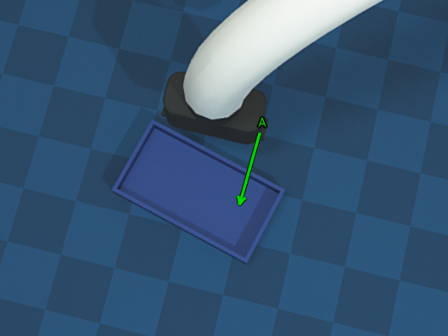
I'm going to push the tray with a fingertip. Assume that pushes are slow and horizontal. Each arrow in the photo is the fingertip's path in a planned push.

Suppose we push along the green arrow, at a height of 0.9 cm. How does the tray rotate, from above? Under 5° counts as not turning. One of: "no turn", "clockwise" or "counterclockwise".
clockwise
